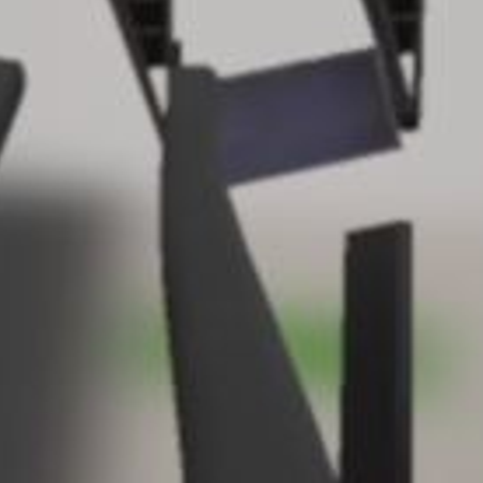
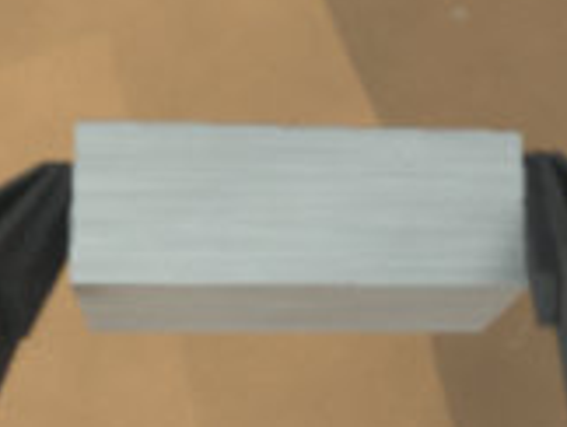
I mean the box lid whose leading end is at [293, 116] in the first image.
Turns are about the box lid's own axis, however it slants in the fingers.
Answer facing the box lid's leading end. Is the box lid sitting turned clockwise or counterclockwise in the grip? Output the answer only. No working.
counterclockwise

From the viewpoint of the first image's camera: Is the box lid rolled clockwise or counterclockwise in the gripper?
counterclockwise
